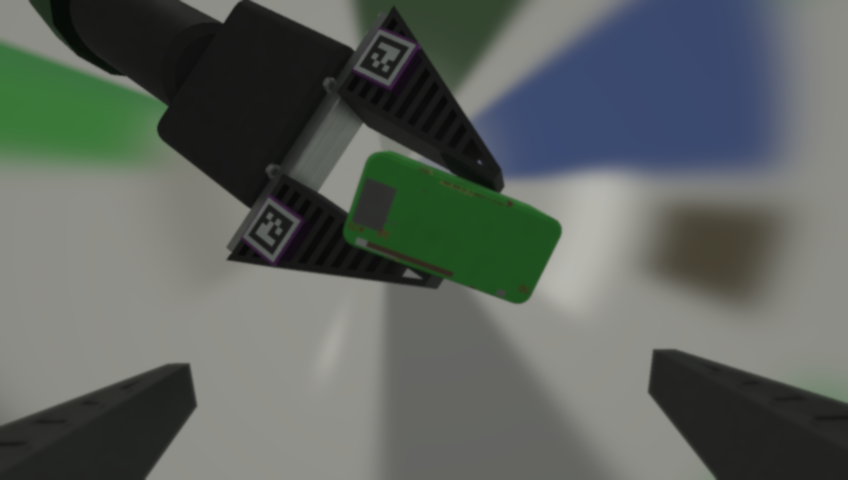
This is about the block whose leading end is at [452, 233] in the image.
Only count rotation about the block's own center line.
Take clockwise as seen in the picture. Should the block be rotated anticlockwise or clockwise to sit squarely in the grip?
clockwise
